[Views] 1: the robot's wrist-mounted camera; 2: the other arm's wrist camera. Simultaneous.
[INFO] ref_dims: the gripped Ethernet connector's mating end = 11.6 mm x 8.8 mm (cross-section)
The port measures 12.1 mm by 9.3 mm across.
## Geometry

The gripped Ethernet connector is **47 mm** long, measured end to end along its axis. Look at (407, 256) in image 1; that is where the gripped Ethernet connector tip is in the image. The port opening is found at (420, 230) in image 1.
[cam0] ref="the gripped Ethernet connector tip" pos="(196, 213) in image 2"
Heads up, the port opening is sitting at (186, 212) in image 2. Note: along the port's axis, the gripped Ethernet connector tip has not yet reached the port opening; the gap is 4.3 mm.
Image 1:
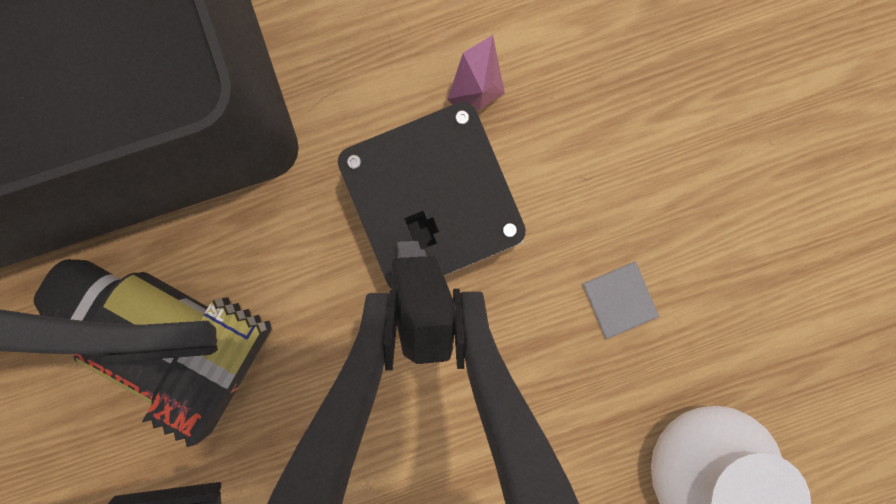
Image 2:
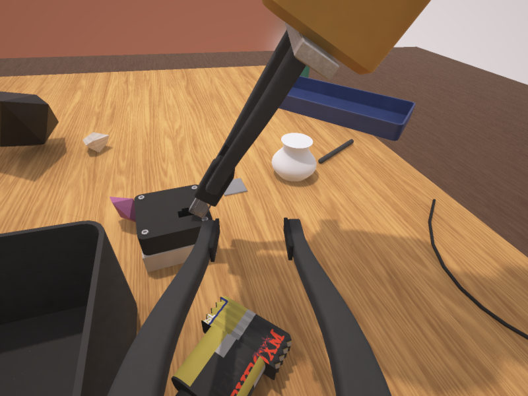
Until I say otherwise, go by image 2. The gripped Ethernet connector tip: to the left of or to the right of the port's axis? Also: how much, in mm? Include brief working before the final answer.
Tip at (196, 213), port at (186, 212)
Gap along the axis ≈ 4.3 mm
Pushed straight in, it lands at (197, 217)
Its miss has a component of 9.9 px right
Scale that way ≈ 1.39 px/mm
Offset = 9.9 / 1.39 = 7.1 mm
So: Right, 7.1 mm
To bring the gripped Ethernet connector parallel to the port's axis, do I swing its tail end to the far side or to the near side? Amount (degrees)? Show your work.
Tip at (196, 213)
10 mm back along its center line: (202, 202)
If it were straight, that would be at (195, 202)
The difference has a component of 0.2 px to the far side
At about 0.91 px/mm, that's 0.2 / 0.91 = 0.2 mm
Its tail end leans asin(0.2 / 10) = 1° that way, so its tip points to the near side
So: Near side, 1 degree
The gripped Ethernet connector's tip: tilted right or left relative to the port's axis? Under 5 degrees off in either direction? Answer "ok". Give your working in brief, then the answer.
Tip at (196, 213)
10 mm back along its center line: (202, 202)
If it were straight, that would be at (195, 202)
The difference has a component of 7.5 px right
At about 1.44 px/mm, that's 7.5 / 1.44 = 5.2 mm
Its tail end leans asin(5.2 / 10) = 31° that way, so its tip points left
So: Left
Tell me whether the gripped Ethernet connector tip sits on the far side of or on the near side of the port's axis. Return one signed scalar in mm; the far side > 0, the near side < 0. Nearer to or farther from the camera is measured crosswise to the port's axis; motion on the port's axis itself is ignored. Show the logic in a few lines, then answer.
Tip at (196, 213), port at (186, 212)
Gap along the axis ≈ 4.3 mm
Pushed straight in, it lands at (197, 217)
Its miss has a component of 6.0 px to the near side
Scale that way ≈ 0.9 px/mm
Offset = 6.0 / 0.9 = 6.7 mm
So: -6.7
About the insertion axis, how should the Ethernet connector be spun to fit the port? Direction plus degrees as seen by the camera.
CCW 22°
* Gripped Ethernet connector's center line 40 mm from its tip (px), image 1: (428, 328)
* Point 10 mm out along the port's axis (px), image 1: (419, 228)
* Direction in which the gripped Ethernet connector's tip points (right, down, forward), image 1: [-0.20, -0.46, 0.86]
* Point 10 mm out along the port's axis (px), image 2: (184, 202)
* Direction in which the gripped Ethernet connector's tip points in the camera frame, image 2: [-0.53, 0.75, 0.40]
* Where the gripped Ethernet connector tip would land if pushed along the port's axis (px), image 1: (408, 257)
